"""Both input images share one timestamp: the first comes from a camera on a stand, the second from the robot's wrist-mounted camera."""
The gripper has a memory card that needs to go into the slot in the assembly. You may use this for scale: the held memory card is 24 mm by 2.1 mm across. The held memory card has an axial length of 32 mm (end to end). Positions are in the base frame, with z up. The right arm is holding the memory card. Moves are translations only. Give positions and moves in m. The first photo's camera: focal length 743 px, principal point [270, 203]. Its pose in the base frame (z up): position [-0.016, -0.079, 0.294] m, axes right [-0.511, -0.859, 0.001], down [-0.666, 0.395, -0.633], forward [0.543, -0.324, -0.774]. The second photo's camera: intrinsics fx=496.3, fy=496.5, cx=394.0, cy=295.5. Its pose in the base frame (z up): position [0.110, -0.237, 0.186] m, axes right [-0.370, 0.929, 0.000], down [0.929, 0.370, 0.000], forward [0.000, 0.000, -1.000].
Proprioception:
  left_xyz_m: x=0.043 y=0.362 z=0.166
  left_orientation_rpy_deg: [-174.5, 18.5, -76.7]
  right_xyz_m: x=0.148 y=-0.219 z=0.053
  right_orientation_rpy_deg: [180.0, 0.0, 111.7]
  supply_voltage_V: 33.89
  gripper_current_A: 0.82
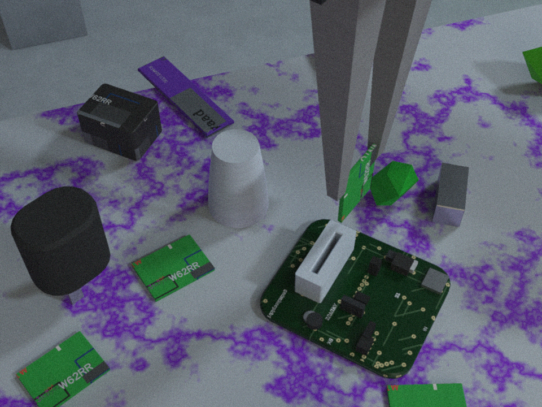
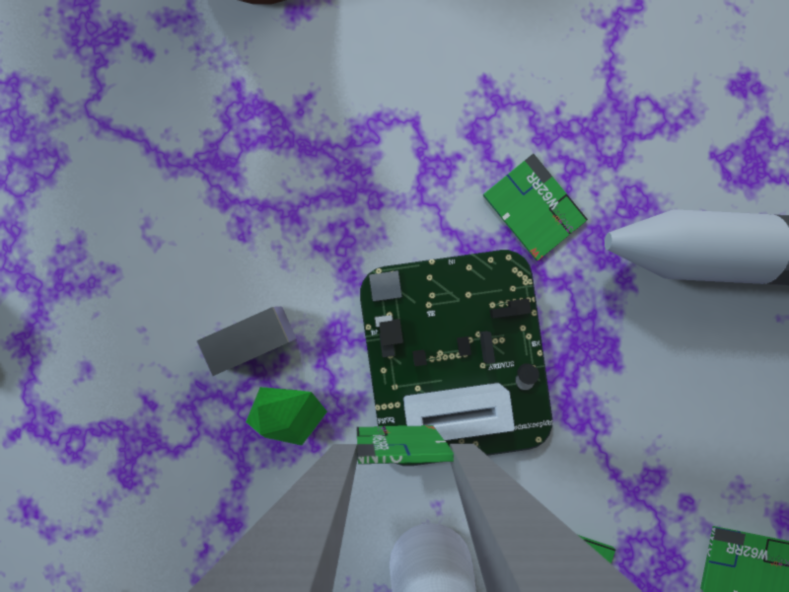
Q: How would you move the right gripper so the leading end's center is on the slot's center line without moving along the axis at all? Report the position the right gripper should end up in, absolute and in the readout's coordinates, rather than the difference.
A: x=0.139 y=-0.199 z=0.053
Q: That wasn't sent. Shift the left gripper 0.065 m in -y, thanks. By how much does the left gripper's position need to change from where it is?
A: x=0.000 y=-0.065 z=0.000
